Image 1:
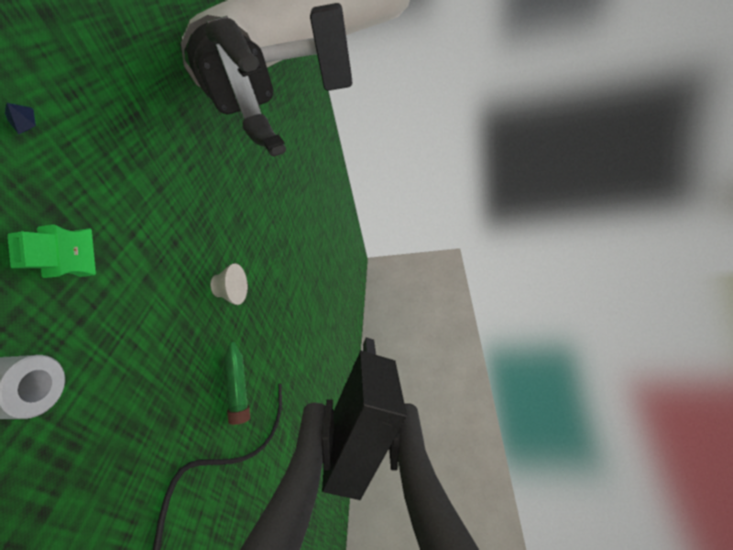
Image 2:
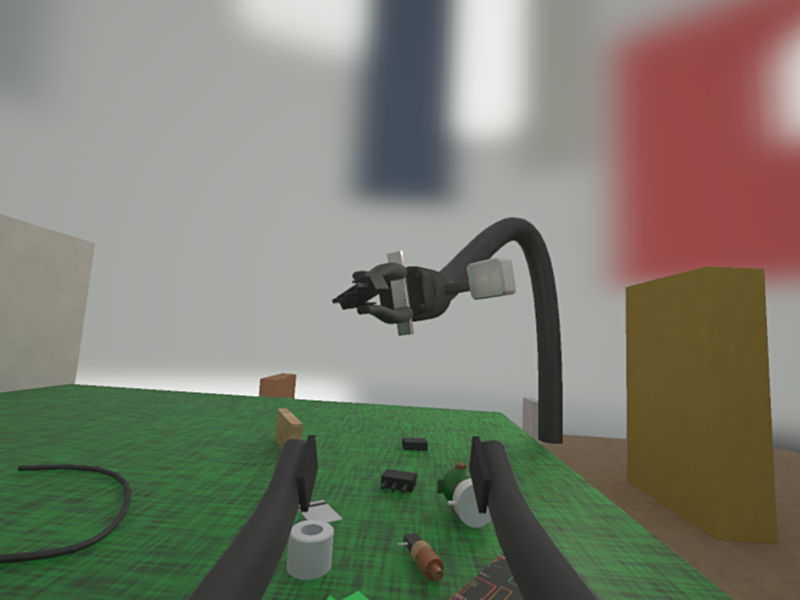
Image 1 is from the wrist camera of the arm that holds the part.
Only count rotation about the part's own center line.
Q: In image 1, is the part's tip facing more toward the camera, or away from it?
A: Away
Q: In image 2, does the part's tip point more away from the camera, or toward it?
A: Toward
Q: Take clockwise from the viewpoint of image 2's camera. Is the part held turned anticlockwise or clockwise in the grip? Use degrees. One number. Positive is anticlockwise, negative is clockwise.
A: 20
